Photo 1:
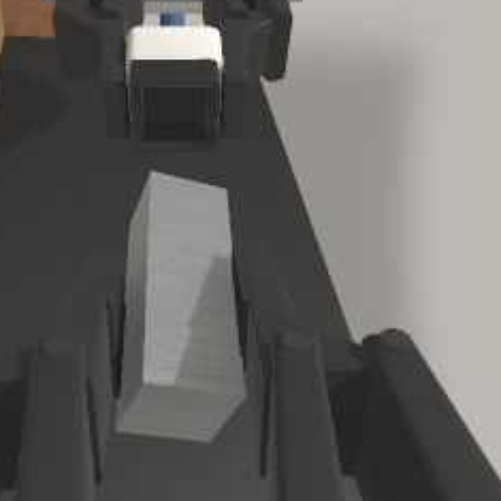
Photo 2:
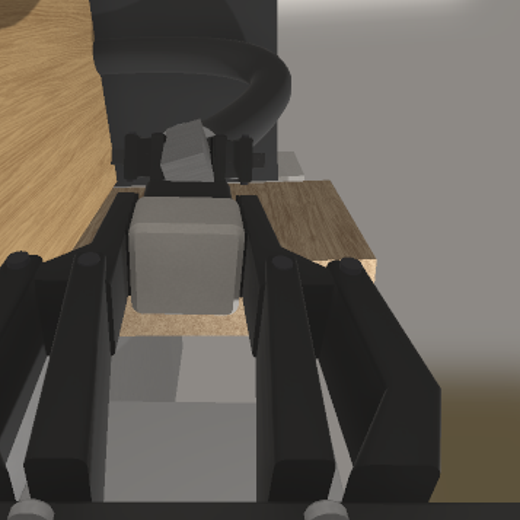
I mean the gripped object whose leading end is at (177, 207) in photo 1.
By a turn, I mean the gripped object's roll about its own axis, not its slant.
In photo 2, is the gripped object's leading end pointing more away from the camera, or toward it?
toward

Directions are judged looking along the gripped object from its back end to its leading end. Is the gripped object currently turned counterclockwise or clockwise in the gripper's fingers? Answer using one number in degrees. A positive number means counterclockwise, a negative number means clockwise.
-18.7

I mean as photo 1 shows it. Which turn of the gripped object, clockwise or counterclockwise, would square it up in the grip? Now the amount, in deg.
18.7° counterclockwise
